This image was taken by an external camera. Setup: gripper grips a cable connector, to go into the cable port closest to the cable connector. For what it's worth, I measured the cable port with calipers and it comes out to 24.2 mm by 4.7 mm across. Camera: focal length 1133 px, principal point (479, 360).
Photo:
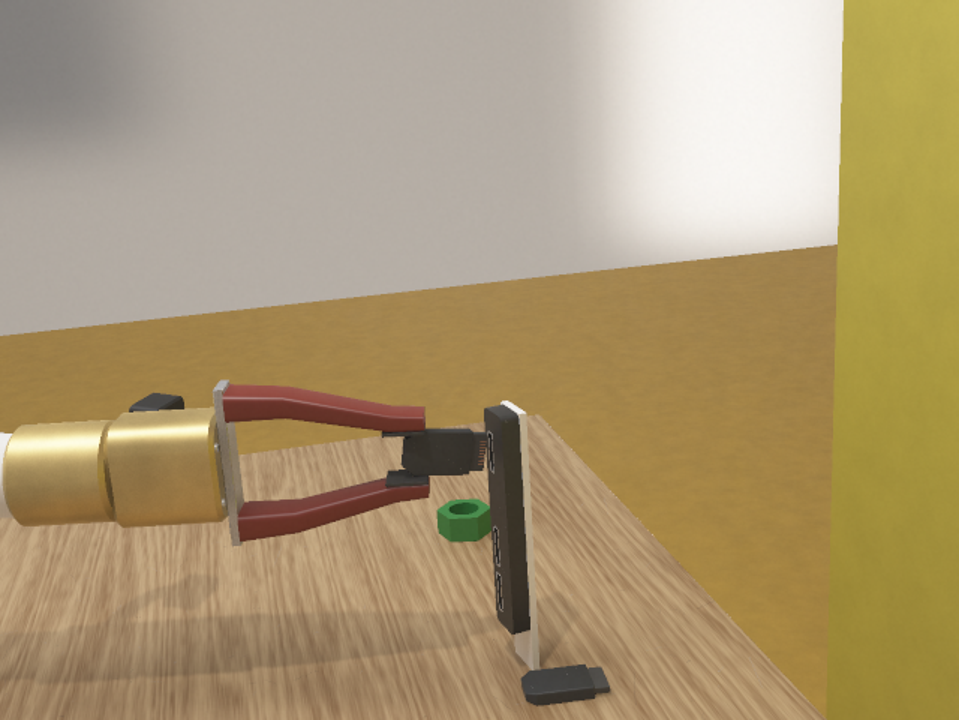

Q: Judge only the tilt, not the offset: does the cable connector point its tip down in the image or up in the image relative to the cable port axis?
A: down
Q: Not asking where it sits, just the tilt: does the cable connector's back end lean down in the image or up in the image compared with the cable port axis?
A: up
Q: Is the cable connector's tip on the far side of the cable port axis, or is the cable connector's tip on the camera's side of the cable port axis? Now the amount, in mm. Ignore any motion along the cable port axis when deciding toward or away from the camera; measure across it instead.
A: Can't tell exactly from this view: probably between 8 mm to the camera's side and 4 mm to the far side. I'd look again from closer, or from another side.
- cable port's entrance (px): (491, 452)
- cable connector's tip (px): (484, 451)
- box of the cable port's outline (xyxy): [488, 432, 493, 471]
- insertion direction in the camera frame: [0.92, -0.16, 0.35]
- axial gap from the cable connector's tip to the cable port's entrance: 4 mm
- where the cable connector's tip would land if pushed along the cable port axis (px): (491, 450)
